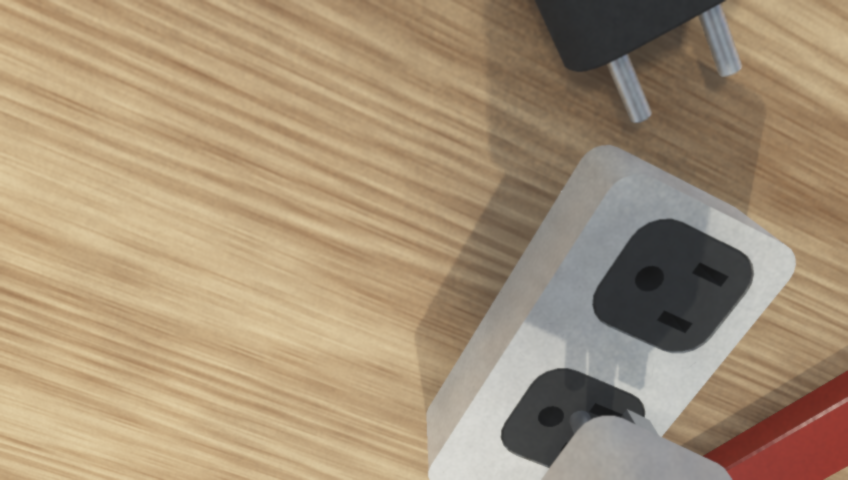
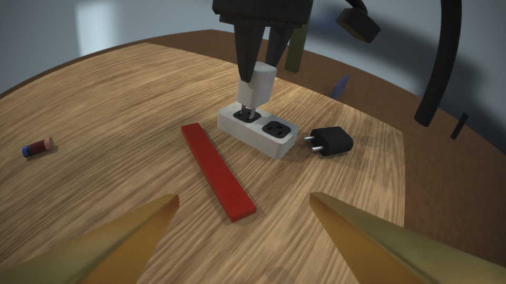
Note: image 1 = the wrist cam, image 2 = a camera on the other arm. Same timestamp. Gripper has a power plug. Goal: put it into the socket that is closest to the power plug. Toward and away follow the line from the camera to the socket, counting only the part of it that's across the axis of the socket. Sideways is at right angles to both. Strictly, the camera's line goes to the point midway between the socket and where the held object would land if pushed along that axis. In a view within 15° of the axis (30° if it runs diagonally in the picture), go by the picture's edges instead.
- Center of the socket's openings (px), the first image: x=572, y=425
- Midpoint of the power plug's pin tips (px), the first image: x=600, y=428
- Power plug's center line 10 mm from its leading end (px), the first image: x=615, y=458
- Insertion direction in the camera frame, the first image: [-0.02, -0.40, 0.92]
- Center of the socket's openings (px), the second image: x=247, y=115
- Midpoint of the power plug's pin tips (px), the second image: x=249, y=114
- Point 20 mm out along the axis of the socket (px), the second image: x=249, y=99
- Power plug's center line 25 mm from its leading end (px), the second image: x=253, y=94
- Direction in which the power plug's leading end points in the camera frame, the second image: [-0.18, 0.76, 0.62]
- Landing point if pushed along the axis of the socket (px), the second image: x=249, y=117
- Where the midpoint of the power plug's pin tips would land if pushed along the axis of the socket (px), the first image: x=595, y=414
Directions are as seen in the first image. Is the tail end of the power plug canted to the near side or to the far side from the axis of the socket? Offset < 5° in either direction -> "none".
none
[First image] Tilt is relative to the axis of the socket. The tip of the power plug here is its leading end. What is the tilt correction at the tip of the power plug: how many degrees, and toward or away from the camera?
3° toward the camera
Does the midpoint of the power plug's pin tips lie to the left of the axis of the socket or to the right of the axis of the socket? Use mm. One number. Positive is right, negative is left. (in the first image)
5.8
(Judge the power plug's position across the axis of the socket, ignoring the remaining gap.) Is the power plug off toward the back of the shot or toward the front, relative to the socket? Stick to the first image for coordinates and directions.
Toward the front
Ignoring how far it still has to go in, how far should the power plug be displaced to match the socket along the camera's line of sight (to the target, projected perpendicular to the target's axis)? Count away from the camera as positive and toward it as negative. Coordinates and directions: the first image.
+1.0 mm
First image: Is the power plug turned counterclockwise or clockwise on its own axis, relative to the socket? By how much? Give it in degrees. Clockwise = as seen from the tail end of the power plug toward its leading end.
3° clockwise
